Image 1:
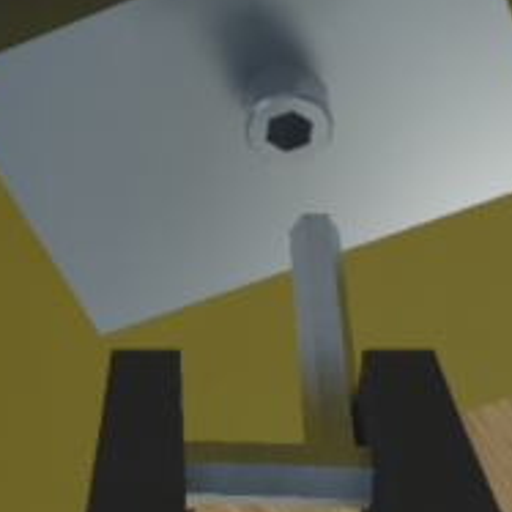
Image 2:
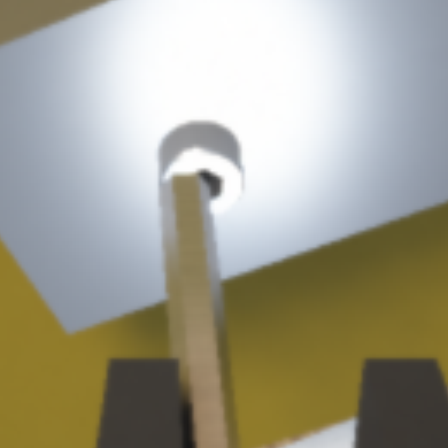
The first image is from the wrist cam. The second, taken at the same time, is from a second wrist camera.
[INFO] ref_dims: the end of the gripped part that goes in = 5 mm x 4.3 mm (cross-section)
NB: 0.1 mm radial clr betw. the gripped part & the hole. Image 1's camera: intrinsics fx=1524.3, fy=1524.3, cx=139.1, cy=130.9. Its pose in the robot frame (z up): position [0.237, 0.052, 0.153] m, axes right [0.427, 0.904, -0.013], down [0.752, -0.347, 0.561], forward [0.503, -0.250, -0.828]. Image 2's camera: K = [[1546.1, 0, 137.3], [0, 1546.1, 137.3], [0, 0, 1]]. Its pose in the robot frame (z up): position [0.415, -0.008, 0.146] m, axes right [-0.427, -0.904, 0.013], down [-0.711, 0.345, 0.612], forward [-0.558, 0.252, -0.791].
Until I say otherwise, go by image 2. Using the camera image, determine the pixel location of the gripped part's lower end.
[183, 186]

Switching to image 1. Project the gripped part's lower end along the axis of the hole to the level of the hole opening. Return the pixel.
[307, 183]

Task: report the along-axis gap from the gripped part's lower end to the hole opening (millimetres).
7.9 mm

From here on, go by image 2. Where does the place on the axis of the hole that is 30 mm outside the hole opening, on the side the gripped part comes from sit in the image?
[218, 406]

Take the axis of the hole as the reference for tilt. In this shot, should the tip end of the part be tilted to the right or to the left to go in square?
It should be tilted to the right.

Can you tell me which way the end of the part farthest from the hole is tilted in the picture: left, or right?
Right

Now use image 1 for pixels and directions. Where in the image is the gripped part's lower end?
[314, 230]

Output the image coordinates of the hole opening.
[289, 131]

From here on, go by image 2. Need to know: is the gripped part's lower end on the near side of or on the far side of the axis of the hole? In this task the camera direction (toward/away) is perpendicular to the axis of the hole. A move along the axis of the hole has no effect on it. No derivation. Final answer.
near side

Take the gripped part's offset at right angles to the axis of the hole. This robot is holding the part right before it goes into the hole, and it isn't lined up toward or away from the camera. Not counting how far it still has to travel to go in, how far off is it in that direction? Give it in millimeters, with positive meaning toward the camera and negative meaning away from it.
+6.6 mm

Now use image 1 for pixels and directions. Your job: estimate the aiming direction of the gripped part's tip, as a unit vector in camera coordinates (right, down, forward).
[0.05, -0.50, 0.87]

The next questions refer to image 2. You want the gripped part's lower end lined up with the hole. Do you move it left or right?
right

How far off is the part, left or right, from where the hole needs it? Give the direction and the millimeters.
1.8 mm left

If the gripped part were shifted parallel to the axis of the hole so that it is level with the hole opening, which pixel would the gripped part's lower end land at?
[180, 136]

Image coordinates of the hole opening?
[202, 186]

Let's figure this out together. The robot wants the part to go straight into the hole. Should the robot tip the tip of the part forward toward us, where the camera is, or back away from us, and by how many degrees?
Back away from us, 4 degrees.

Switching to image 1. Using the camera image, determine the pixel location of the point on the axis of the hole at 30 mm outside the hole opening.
[313, 330]

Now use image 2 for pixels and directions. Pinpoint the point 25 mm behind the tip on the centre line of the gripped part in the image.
[204, 394]

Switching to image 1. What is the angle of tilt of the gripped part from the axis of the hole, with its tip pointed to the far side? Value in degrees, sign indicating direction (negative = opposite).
5

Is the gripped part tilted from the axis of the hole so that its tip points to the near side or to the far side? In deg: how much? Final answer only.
far side, 5°
